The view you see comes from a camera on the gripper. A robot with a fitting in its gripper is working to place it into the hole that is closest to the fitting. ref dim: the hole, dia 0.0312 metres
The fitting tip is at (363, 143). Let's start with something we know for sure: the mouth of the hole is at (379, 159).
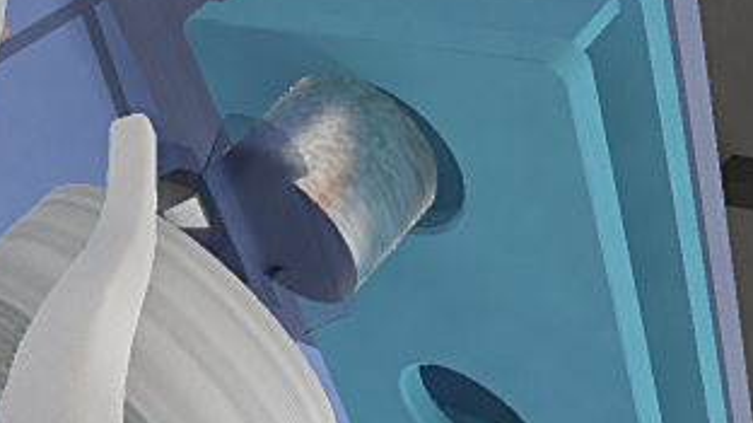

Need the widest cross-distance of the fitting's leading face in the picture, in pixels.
172
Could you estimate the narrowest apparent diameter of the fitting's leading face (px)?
96
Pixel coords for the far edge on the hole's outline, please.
(345, 194)
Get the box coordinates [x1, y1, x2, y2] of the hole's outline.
[305, 83, 460, 231]
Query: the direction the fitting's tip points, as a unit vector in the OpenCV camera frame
[0.66, -0.63, 0.42]
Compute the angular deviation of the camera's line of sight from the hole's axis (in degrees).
56
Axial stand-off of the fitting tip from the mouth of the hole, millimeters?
0.3 mm
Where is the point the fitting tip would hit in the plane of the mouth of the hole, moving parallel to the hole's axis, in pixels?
(364, 142)
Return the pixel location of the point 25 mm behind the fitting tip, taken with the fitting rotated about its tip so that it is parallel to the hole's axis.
(270, 237)
